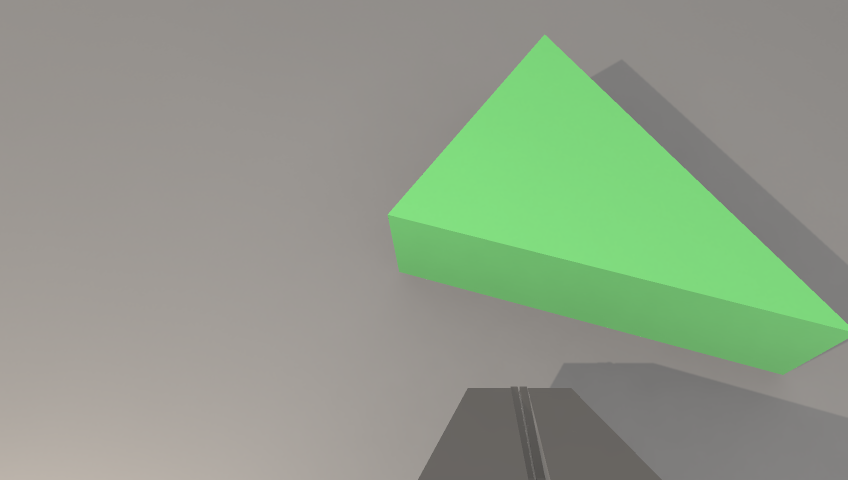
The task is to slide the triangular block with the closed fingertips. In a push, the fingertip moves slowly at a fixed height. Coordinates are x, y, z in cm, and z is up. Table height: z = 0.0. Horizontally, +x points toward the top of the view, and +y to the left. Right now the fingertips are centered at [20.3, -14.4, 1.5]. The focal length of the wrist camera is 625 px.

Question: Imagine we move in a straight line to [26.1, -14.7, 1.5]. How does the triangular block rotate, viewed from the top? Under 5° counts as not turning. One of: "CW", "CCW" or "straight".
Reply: CW

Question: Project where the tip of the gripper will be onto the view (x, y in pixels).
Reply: [512, 131]

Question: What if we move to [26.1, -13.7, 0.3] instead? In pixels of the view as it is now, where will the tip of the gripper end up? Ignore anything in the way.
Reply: [459, 165]
